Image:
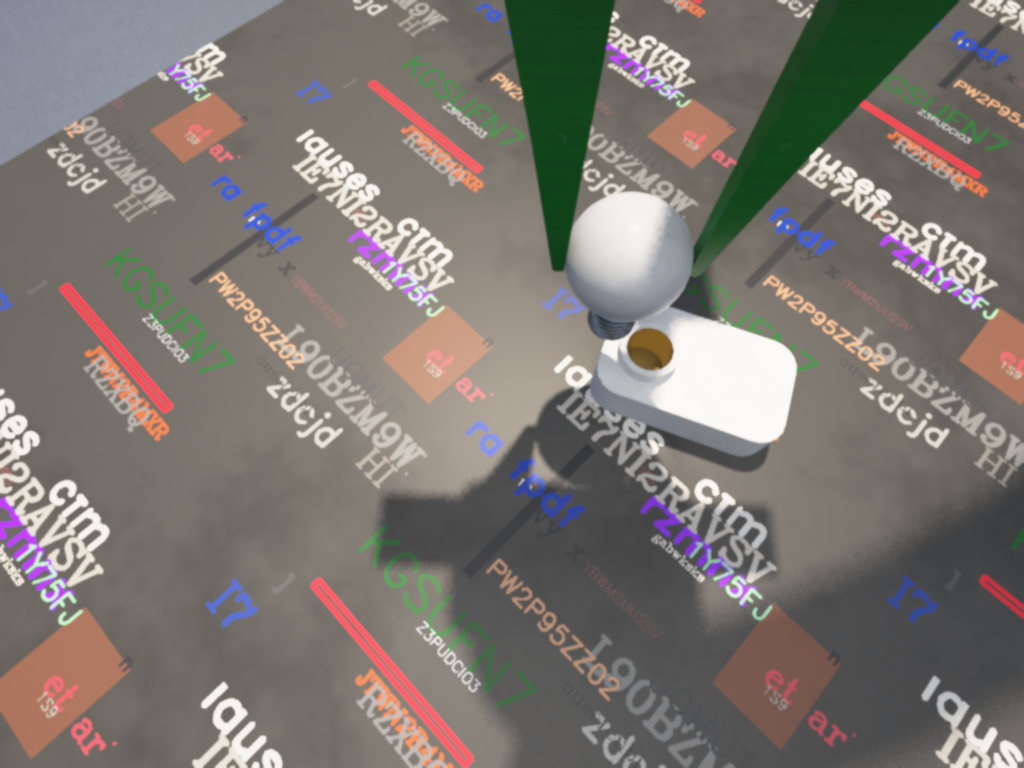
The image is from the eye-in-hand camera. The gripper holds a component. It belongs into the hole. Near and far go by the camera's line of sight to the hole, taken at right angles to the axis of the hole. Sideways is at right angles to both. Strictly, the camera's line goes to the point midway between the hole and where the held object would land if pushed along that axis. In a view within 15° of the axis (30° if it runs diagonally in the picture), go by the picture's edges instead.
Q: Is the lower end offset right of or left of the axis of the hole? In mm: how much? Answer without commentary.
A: left, 17.4 mm

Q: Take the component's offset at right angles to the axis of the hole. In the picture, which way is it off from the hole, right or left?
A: left

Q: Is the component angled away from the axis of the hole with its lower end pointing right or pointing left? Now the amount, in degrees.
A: right, 2°

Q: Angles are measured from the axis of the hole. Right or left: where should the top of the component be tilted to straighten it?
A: right
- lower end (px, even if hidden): [610, 320]
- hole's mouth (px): [650, 348]
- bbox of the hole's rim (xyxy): [626, 327, 673, 370]
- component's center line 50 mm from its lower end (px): [633, 235]
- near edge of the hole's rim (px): [641, 368]
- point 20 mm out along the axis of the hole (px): [663, 324]
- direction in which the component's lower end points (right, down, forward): [0.03, 0.38, 0.93]
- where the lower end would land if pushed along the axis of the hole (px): [601, 344]
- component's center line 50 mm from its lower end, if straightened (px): [642, 235]
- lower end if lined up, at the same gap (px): [663, 325]
